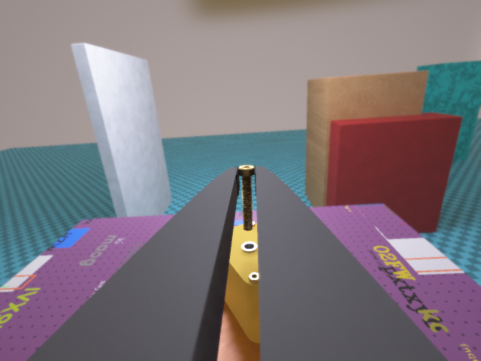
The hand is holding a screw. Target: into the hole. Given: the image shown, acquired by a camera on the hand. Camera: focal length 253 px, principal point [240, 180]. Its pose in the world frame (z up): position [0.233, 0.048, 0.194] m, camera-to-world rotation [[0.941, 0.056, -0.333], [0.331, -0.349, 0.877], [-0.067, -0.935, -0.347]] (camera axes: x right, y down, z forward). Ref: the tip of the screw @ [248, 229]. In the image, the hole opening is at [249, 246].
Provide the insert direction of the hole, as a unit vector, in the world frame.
[0.00, 0.00, -1.00]
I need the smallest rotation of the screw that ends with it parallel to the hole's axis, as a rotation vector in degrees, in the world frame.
[6, 0, 0]
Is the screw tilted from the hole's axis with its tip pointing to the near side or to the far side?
Near side
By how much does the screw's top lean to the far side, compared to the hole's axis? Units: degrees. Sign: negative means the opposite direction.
+5
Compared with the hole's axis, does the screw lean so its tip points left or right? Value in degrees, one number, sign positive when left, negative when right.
+2
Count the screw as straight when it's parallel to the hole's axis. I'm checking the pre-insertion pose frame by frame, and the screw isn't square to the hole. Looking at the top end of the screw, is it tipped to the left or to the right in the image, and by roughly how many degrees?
To the right, about 2°
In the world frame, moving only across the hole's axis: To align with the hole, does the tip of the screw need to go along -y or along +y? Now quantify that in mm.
0.1 mm +y
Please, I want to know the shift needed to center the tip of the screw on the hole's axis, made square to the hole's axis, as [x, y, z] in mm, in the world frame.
[0.0, 0.1, 0.0]
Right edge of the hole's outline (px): [254, 245]
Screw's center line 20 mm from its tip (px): [247, 197]
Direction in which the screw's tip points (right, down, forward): [0.03, 0.97, 0.26]
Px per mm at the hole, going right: 1.6
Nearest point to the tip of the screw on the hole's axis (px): [248, 228]
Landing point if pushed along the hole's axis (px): [249, 246]
